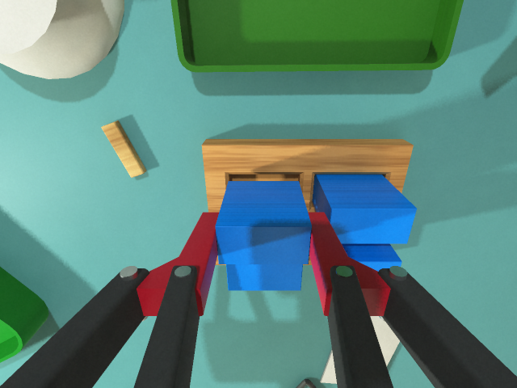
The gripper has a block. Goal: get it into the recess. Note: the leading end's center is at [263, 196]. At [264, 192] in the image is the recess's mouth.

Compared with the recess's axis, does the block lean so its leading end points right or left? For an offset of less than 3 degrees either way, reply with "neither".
neither
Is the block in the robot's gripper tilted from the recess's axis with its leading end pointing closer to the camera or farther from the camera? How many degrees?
0 degrees
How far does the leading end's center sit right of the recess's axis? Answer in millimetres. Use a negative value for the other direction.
-0.4
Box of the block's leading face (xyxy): [228, 180, 298, 211]
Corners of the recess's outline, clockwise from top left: [228, 175], [300, 175], [298, 208], [230, 208]
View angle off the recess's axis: 25 degrees
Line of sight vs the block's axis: 26 degrees
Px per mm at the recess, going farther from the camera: 1.7
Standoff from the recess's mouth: 5.8 mm
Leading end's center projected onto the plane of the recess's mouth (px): [263, 191]
